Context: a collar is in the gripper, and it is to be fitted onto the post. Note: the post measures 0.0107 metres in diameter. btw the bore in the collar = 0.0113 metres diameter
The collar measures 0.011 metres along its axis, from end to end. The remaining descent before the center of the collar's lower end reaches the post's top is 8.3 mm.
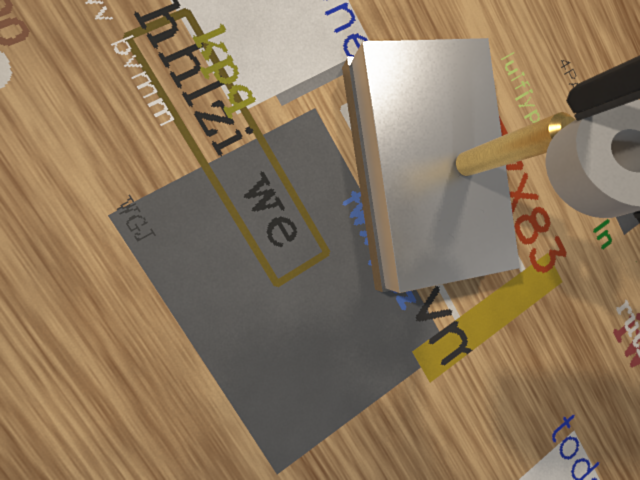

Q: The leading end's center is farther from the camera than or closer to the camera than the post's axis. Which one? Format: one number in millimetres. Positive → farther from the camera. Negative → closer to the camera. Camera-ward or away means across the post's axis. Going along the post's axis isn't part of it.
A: -5
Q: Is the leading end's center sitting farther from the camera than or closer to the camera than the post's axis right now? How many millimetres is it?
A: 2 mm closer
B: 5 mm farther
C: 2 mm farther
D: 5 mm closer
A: D
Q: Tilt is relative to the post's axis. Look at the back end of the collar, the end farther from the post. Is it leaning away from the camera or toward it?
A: Toward it
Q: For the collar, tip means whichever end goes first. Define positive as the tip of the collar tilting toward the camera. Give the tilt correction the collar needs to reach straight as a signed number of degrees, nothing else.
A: 8
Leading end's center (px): (595, 168)
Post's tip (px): (569, 127)
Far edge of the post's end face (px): (578, 125)
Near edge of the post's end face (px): (560, 129)
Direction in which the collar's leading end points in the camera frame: [-0.02, 0.19, 0.98]
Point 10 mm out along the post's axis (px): (604, 115)
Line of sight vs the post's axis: 51°
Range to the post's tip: 13.0 cm
